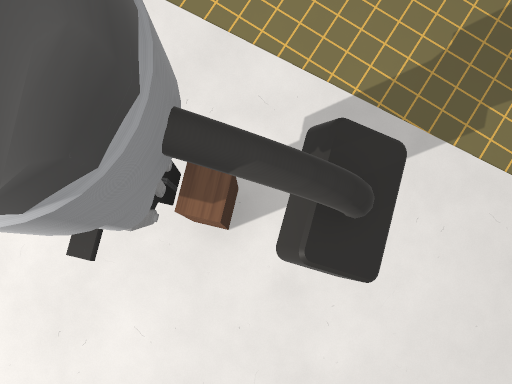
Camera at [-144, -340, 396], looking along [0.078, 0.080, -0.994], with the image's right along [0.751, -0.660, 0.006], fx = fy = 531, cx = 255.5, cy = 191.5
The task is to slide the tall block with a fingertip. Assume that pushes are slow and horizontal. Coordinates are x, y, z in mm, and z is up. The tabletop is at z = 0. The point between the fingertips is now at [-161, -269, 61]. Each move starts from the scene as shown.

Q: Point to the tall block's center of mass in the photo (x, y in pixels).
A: [211, 198]

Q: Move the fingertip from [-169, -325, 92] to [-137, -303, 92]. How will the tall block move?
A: It starts to tip over.

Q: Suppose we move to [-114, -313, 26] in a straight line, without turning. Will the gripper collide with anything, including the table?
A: Yes

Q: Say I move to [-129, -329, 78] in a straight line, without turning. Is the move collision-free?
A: No.
